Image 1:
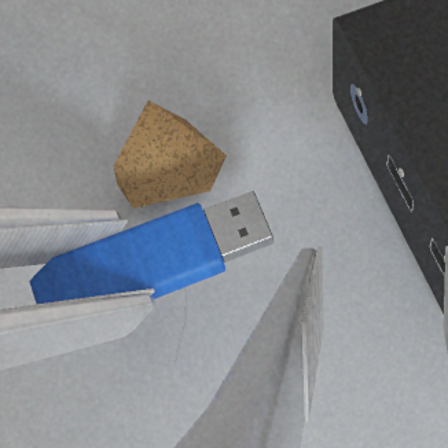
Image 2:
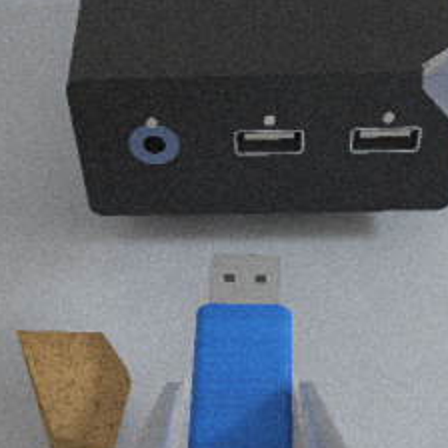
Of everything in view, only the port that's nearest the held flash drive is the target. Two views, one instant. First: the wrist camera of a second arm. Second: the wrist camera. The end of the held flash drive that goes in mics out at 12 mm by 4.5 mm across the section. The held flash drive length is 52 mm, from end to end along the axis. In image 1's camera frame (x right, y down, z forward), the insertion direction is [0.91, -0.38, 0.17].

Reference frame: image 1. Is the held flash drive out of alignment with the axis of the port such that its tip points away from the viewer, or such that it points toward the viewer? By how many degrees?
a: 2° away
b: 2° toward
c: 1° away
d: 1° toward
b
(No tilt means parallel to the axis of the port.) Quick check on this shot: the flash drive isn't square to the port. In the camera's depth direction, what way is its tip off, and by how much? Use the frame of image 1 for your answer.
Toward the camera, 2°
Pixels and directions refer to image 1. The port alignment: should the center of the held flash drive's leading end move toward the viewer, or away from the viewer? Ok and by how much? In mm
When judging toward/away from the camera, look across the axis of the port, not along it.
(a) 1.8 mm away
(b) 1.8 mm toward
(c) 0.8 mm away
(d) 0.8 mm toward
b
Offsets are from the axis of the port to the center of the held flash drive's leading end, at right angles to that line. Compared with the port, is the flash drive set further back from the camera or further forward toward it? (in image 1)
Further back
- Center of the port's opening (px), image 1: (400, 183)
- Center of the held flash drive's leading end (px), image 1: (264, 216)
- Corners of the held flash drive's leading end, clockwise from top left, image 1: (253, 189), (273, 236), (274, 243), (255, 198)
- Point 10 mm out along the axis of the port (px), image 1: (360, 199)
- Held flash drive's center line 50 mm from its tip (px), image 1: (46, 300)
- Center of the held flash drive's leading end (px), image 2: (245, 261)
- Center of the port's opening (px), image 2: (269, 142)
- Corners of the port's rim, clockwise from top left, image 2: (236, 132), (302, 130), (301, 152), (236, 153)
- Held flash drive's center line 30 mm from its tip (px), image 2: (241, 405)
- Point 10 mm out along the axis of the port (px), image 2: (269, 177)
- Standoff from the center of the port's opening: 31.3 mm
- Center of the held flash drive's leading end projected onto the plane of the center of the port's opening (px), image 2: (245, 142)
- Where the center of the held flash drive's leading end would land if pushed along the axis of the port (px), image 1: (391, 166)
